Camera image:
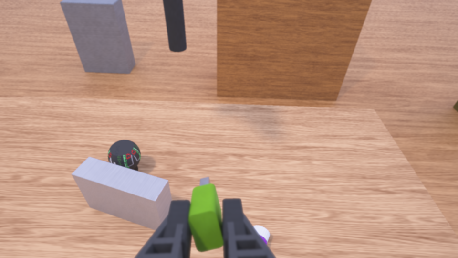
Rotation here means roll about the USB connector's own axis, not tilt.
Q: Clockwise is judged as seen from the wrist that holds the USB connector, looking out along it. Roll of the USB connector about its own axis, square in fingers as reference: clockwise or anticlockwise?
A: anticlockwise

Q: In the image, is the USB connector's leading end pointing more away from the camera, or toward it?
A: away
